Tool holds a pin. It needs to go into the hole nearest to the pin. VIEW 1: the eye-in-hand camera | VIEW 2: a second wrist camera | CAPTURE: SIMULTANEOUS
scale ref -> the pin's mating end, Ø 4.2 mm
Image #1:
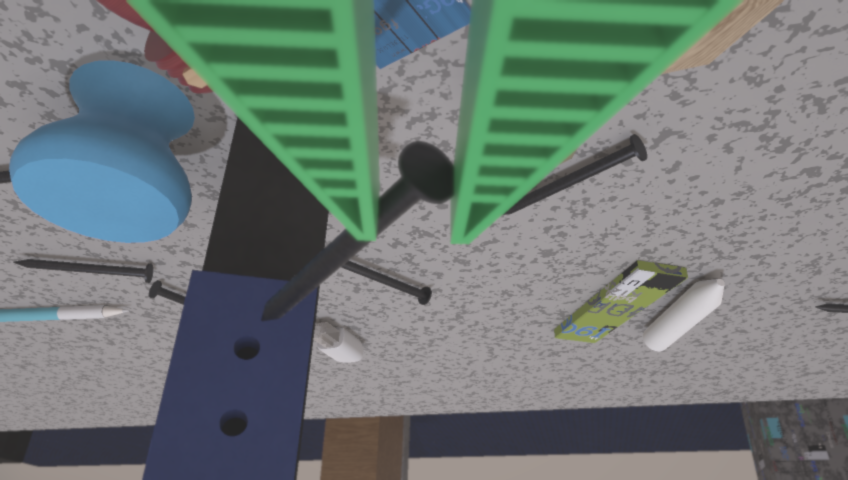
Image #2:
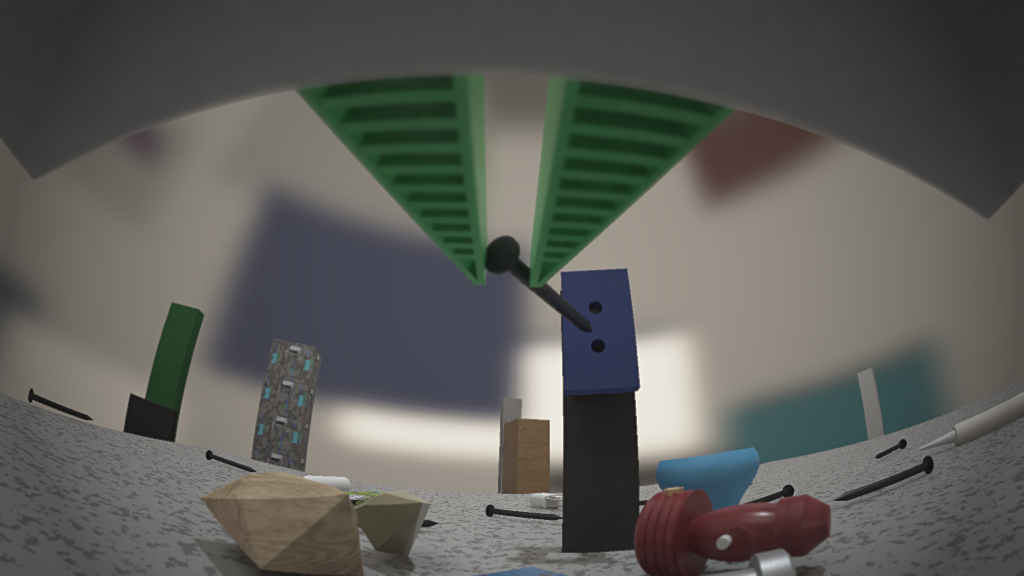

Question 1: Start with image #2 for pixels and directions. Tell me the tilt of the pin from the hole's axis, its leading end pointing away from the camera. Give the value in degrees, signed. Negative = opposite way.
6.0

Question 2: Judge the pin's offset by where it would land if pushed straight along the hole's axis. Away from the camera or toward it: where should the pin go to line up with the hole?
Away from it

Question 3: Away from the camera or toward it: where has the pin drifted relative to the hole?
Toward it

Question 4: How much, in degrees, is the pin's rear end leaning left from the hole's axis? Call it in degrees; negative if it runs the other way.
20.8

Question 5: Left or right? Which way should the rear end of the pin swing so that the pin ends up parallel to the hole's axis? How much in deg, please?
20.8° right

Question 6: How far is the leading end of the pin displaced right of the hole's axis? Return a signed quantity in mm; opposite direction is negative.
-3.3

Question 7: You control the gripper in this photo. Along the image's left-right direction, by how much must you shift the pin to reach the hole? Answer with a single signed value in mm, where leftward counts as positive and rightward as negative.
-3.3 mm
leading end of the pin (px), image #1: [262, 320]
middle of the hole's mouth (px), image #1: [246, 347]
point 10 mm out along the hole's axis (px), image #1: [246, 331]
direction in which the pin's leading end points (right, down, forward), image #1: [-0.57, 0.43, 0.70]
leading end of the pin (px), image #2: [591, 331]
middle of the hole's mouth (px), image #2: [598, 345]
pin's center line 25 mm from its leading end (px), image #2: [563, 307]
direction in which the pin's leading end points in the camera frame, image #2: [0.51, 0.39, 0.77]
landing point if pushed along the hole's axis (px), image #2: [589, 346]
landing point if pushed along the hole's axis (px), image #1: [262, 348]
